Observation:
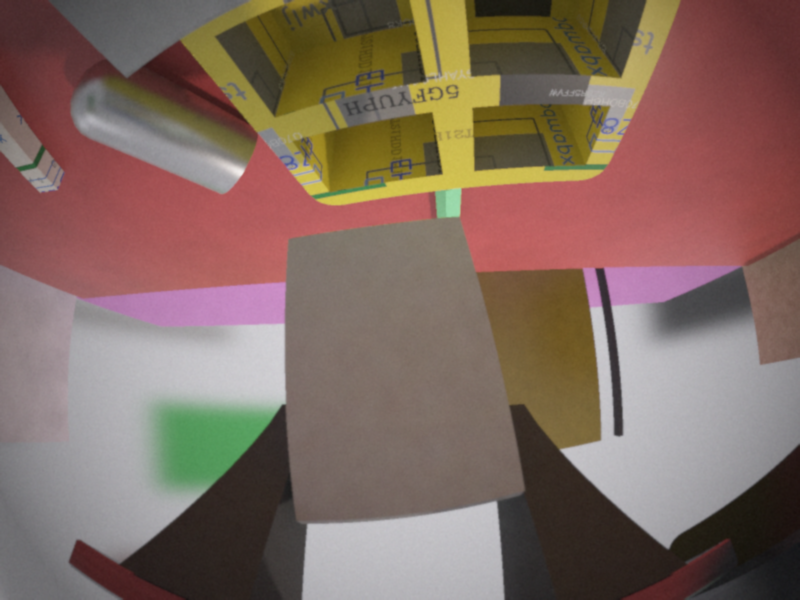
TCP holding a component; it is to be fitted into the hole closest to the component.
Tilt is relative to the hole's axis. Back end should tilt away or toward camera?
away
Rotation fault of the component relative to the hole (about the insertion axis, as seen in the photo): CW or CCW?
CW
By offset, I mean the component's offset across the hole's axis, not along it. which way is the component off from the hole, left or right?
right
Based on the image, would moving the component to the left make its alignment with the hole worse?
No
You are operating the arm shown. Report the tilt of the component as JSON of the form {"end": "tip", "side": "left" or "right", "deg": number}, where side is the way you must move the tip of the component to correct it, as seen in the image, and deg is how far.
{"end": "tip", "side": "right", "deg": 5}
